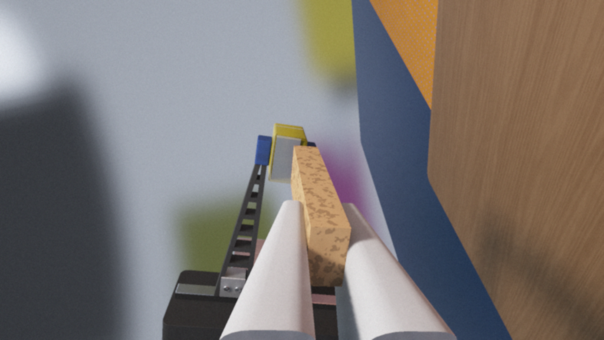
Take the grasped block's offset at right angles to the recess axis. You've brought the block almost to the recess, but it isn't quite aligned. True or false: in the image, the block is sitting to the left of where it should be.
False

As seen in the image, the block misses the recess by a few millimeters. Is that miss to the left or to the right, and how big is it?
To the right, 8.4 mm

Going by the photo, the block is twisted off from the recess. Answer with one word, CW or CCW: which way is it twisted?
CCW

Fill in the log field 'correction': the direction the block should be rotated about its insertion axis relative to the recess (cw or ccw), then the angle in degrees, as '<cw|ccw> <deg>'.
cw 4

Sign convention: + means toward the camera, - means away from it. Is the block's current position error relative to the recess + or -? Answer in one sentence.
The error is -.

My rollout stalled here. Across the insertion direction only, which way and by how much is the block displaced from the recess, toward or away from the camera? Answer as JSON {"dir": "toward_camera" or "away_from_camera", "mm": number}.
{"dir": "away_from_camera", "mm": 2.0}
